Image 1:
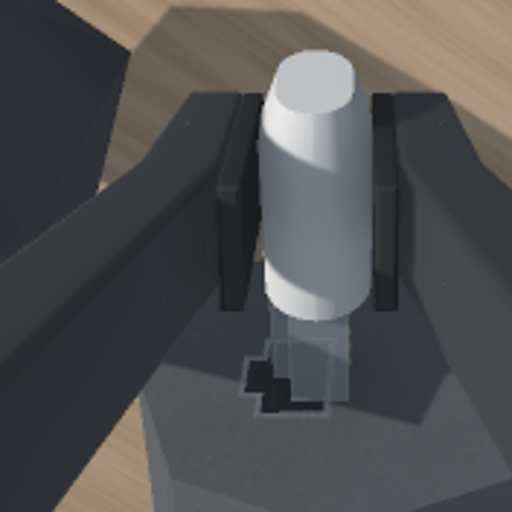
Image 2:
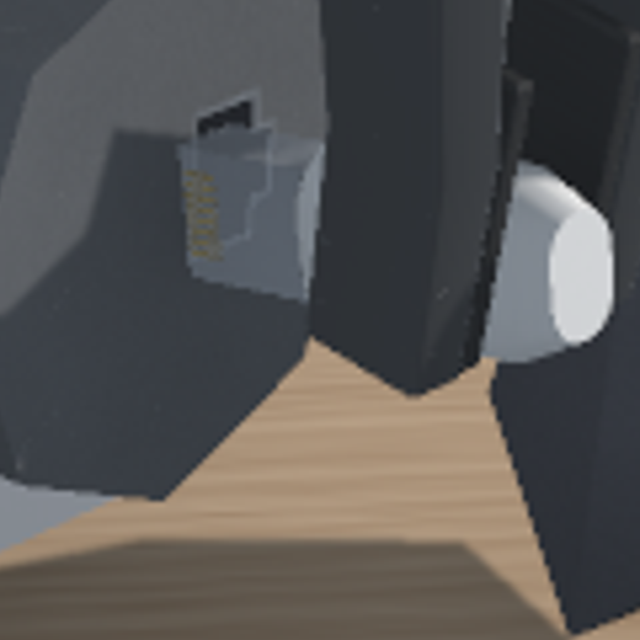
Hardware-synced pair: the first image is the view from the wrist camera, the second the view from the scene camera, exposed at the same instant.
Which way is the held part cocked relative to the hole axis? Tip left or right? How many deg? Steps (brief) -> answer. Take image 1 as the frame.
Tip at (321, 363)
30 mm back along its center line: (316, 165)
If it were straight, that would be at (308, 141)
The difference has a component of 6.0 px right
At about 9.39 px/mm, that's 6.0 / 9.39 = 0.6 mm
Its tail end leans asin(0.6 / 30) = 1° that way, so its tip points left
So: 1° left

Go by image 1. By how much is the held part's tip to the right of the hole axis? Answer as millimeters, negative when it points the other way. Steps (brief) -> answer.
Tip at (321, 363), hole at (296, 376)
Gap along the axis ≈ 1.1 mm
Pushed straight in, it lands at (321, 370)
Its miss has a component of 26.1 px right
Scale that way ≈ 8.49 px/mm
Offset = 26.1 / 8.49 = 3.1 mm
So: 3.1

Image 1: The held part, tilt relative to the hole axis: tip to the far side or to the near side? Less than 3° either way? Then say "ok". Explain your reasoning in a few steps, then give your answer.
Tip at (321, 363)
30 mm back along its center line: (316, 165)
If it were straight, that would be at (308, 141)
The difference has a component of 21.2 px to the near side
At about 4.77 px/mm, that's 21.2 / 4.77 = 4.4 mm
Its tail end leans asin(4.4 / 30) = 8° that way, so its tip points to the far side
So: far side
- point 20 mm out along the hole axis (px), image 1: (286, 233)
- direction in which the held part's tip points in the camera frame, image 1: [0.00, 0.84, 0.53]
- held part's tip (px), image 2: (209, 199)
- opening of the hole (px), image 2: (223, 175)
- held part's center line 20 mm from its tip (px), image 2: (387, 236)
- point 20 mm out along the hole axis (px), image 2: (406, 242)
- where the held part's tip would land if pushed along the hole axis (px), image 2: (199, 196)
